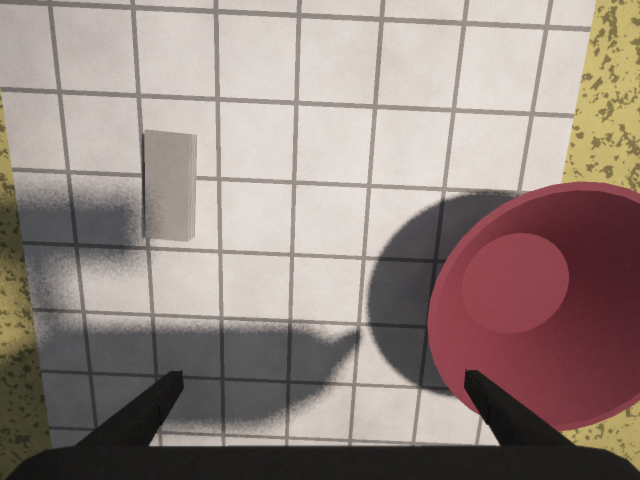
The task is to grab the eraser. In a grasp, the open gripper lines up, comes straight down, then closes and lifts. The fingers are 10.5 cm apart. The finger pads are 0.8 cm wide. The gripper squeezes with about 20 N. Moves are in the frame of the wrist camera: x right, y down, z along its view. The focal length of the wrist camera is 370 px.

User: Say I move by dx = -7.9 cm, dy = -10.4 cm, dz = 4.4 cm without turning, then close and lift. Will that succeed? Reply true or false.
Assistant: true

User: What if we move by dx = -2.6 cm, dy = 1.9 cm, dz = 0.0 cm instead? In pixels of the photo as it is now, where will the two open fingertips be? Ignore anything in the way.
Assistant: (113, 430) and (394, 430)

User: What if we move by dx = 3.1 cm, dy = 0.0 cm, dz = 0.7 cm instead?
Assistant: (267, 372) and (535, 371)

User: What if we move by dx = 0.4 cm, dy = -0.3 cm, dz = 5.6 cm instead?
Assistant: (230, 332) and (431, 332)

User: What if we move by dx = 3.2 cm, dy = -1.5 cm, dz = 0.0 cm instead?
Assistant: (267, 338) and (549, 337)
